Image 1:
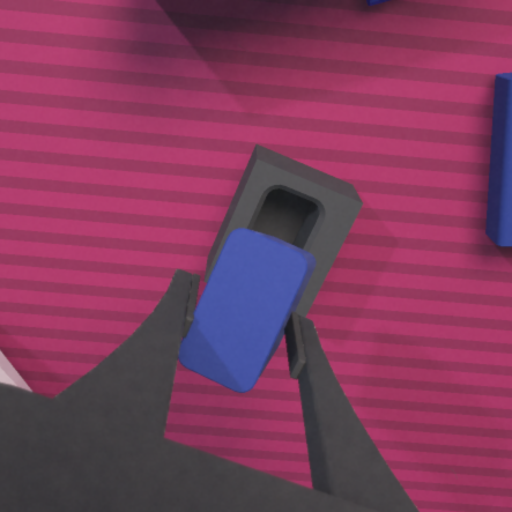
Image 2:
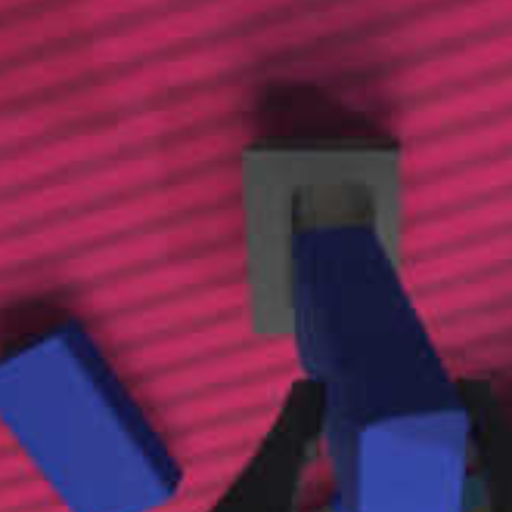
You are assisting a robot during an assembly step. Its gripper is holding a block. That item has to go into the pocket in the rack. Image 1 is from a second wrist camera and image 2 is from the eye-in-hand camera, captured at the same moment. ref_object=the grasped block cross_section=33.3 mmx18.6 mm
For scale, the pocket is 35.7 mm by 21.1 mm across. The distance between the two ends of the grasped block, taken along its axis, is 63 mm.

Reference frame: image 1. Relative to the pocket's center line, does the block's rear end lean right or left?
Left

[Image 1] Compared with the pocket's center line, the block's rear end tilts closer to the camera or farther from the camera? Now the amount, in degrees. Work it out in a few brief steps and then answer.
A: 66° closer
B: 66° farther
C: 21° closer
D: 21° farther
Tip at (269, 293)
50 mm back along its center line: (249, 306)
If it were straight, that would be at (276, 378)
The difference has a component of 67.7 px closer to the camera
At about 3.73 px/mm, that's 67.7 / 3.73 = 18.2 mm
Its rear end leans asin(18.2 / 50) = 21° that way, so its tip points farther from the camera
=> C
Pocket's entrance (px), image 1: (278, 239)
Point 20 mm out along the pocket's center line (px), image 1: (280, 258)
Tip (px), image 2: (334, 292)
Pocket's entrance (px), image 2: (330, 249)
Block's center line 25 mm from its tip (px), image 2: (360, 357)
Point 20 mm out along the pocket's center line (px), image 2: (325, 269)
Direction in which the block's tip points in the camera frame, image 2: [-0.26, -0.59, 0.77]
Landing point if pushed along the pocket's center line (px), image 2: (345, 241)
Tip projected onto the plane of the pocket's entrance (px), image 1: (265, 241)

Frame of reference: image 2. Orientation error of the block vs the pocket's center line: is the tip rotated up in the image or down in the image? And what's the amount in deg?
16° up

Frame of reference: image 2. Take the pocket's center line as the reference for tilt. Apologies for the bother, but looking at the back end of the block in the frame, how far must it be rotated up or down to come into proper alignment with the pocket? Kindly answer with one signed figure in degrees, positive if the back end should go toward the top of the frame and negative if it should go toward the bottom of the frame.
+16°
